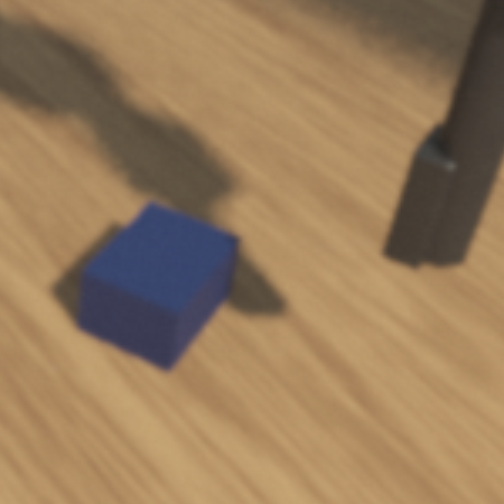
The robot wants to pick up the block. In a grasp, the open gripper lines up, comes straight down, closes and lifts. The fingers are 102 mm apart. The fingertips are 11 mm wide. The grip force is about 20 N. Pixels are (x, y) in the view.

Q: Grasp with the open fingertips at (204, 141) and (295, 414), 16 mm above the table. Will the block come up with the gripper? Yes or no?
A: No
